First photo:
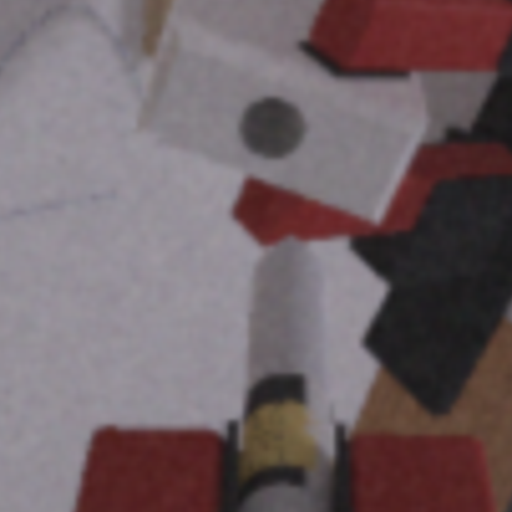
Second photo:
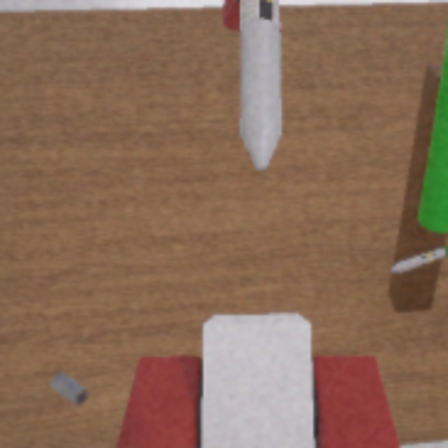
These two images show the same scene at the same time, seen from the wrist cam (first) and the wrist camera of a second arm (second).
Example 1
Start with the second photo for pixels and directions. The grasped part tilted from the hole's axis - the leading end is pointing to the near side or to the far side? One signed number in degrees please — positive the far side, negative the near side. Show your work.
Leading end at (261, 167)
30 mm back along its center line: (260, 37)
If it were straight, that would be at (260, 37)
The difference has a component of 0.0 px to the near side
At about 2.65 px/mm, that's 0.0 / 2.65 = 0.0 mm
Its tail end leans asin(0.0 / 30) = 0° that way
Final answer: 0
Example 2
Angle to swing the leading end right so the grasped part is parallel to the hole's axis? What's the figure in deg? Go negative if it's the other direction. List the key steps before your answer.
Leading end at (261, 167)
30 mm back along its center line: (260, 37)
If it were straight, that would be at (260, 37)
The difference has a component of 0.1 px right
At about 4.64 px/mm, that's 0.1 / 4.64 = 0.0 mm
Its tail end leans asin(0.0 / 30) = 0° that way
Final answer: 0
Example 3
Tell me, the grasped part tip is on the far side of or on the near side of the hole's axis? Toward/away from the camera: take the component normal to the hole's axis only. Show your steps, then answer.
The second photo: leading end at (261, 167), hole at (258, 329)
The first photo: leading end at (290, 244), hole at (272, 128)
Let g be the gap along the axis, d the offset away from the second photo's camera, and s the offset to the right in the second photo
s ≈ 0.9 mm
In the second photo it looks 32.0 mm out along the axis: 0.99 g - 0.13 d = 32.0
In the first photo it looks 2.9 mm across the axis (right is positive): -0.94 d + 0.33 s = 2.9
Solving: g = 32.0 mm, d = -2.8 mm
Final answer: near side
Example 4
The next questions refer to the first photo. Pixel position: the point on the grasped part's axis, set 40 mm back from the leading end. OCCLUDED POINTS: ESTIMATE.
(286, 466)
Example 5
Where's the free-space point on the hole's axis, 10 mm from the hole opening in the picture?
(270, 160)
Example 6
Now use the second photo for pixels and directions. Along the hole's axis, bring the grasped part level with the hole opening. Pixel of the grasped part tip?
(262, 327)
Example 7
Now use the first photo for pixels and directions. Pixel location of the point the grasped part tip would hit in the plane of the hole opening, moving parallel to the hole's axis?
(292, 130)
